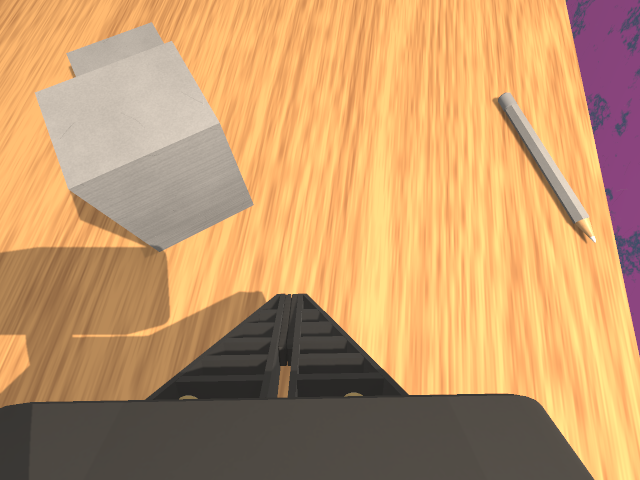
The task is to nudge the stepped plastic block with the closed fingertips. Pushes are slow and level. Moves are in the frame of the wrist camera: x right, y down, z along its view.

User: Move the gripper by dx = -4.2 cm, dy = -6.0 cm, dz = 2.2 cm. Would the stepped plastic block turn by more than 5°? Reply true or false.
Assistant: false

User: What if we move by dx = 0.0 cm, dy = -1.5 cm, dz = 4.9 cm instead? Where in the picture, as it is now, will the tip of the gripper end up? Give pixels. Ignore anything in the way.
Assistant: (300, 256)
